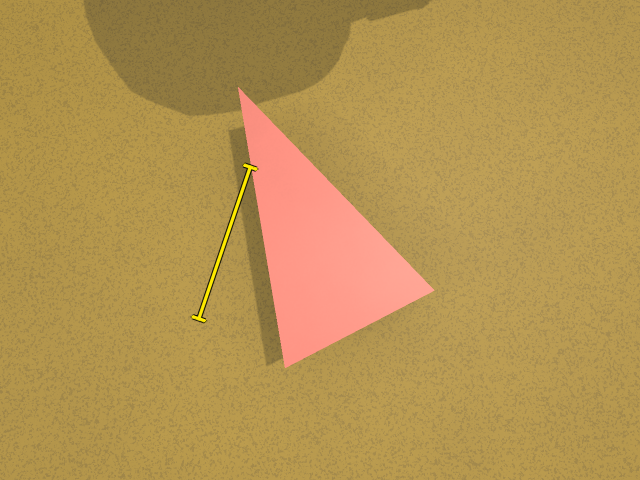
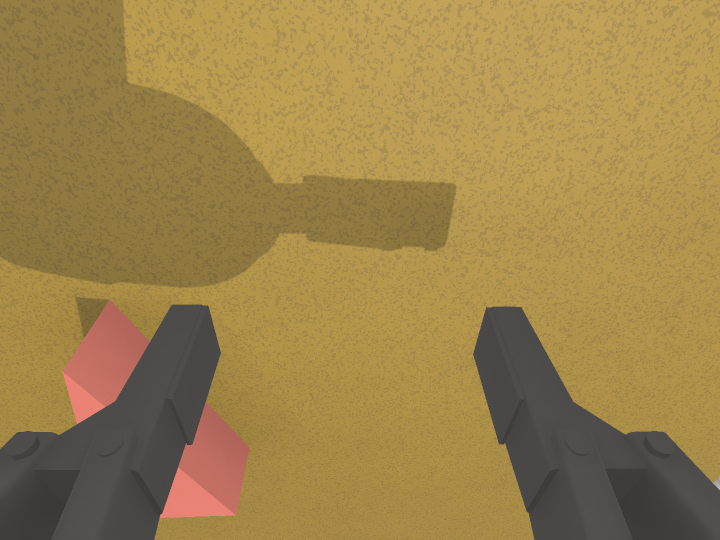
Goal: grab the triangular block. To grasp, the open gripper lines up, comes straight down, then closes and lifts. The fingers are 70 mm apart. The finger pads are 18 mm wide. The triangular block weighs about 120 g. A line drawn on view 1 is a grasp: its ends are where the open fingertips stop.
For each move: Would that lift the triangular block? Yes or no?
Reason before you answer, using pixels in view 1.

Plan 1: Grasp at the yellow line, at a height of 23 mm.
Open fingertips: [198, 318] and [250, 167]
Way in: a finger hits the triangular block at [249, 158].
Answer: No
